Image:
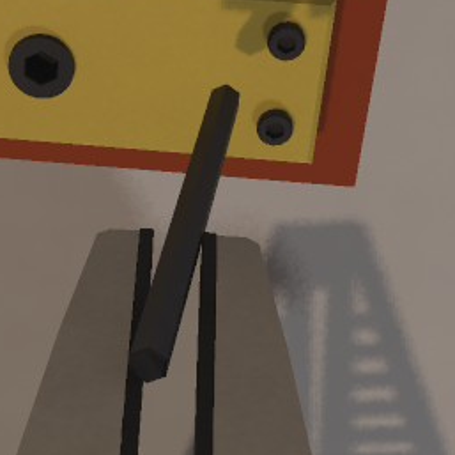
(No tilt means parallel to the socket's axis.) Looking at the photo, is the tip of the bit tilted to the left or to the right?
To the right.
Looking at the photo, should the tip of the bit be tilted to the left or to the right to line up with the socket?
To the left.
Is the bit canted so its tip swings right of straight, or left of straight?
Right
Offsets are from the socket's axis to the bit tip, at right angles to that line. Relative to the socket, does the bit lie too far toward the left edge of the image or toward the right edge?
It lies too far toward the right edge.
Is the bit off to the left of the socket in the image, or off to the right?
It's off to the right.
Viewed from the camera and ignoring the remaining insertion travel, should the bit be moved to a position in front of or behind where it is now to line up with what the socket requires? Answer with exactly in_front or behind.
behind
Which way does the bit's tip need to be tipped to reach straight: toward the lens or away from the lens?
Toward the lens, by 4°.
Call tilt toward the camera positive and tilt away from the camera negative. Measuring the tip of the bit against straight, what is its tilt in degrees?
-4°
